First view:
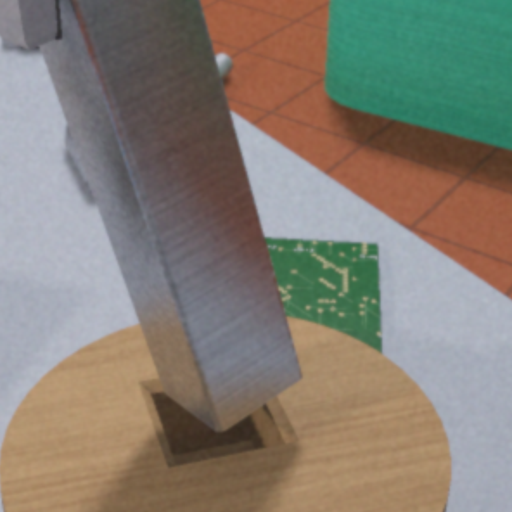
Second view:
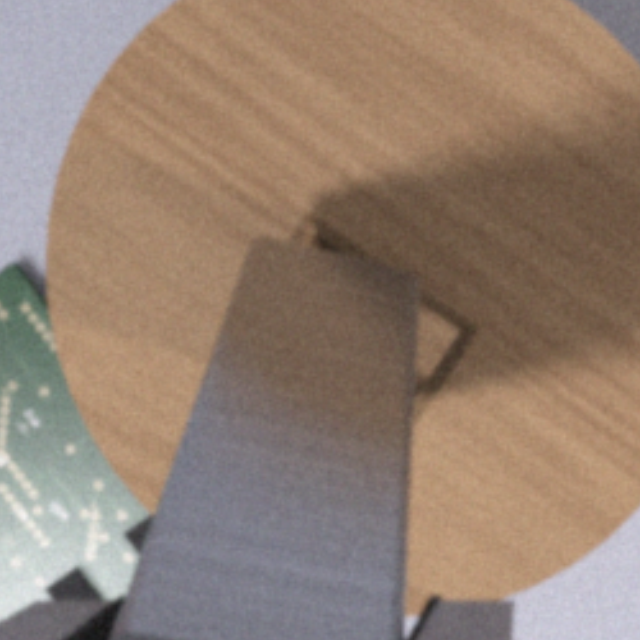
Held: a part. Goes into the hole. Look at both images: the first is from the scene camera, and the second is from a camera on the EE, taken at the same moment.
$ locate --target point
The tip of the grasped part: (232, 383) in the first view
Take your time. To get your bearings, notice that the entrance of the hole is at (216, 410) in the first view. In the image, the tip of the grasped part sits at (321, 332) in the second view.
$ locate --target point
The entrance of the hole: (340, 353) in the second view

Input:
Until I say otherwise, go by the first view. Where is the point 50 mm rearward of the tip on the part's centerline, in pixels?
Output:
(157, 147)
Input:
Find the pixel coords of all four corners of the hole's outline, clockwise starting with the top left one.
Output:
(150, 386), (252, 367), (285, 435), (176, 458)
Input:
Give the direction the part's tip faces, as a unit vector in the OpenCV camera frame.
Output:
[0.21, 0.81, 0.54]
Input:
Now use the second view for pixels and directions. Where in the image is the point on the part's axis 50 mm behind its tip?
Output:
(286, 510)
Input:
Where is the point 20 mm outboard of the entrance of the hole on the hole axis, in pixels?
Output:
(306, 374)
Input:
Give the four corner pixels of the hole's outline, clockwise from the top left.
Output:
(312, 233), (458, 332), (366, 470), (223, 375)
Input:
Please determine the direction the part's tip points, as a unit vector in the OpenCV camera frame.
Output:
[-0.12, -0.44, 0.89]
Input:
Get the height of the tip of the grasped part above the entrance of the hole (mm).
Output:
8.3 mm
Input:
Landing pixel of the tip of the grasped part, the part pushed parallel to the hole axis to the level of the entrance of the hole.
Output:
(335, 325)
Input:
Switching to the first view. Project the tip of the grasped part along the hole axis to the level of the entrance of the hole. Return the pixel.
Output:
(232, 416)
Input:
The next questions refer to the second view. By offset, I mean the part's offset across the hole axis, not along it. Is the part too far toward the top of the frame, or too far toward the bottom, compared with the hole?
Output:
Too far toward the top
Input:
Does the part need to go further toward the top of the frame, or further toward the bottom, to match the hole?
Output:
Further toward the bottom
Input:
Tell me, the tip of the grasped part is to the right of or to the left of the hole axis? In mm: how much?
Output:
Left, 0.5 mm
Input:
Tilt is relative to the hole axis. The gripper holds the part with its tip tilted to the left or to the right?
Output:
The tip is tilted to the left.
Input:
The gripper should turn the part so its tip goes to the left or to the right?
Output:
So the tip goes to the right.
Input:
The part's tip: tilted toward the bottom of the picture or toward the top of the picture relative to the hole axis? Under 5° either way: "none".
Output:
Up
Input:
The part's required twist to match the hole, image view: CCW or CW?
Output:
CW
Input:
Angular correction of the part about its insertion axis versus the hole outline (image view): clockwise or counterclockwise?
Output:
clockwise
